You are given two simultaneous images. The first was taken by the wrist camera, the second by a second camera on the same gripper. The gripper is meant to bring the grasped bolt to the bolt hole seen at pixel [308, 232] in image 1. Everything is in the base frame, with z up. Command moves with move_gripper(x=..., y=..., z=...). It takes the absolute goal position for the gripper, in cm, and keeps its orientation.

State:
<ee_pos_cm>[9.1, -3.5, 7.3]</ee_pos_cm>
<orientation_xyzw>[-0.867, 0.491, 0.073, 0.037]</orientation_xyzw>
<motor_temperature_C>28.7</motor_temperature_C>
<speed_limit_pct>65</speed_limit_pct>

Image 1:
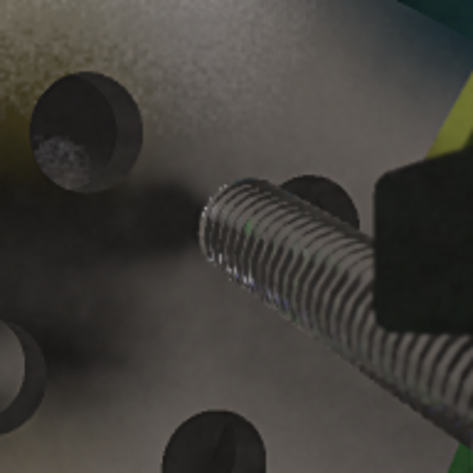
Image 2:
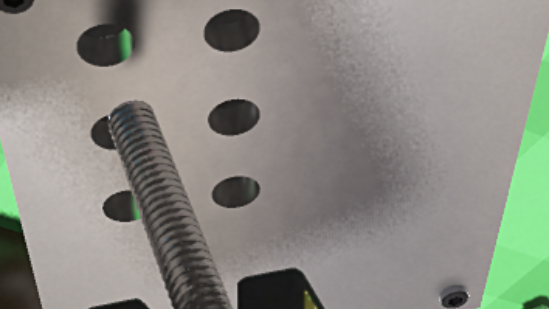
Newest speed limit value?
65%
